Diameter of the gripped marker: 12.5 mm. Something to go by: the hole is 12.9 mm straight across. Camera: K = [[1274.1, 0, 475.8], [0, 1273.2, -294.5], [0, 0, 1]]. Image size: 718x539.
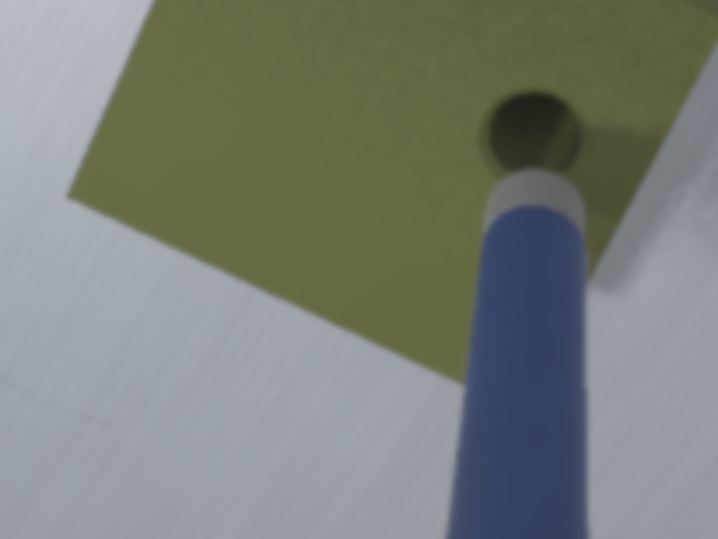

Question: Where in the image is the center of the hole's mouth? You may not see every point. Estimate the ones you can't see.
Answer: [534, 140]
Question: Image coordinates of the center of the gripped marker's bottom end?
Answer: [535, 211]
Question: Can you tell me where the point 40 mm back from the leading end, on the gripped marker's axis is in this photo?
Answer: [522, 444]
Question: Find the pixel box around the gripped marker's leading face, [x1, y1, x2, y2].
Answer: [494, 173, 577, 248]
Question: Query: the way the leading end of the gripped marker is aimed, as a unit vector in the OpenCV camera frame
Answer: [0.08, -0.17, 0.98]
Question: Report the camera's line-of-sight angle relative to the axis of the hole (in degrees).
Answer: 28°
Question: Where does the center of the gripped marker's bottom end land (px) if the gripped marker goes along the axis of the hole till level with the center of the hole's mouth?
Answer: [538, 164]
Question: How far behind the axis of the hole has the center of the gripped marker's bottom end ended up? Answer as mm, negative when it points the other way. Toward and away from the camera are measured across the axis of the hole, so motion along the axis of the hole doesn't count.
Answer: 3
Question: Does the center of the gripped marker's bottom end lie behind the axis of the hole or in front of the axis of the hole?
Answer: behind
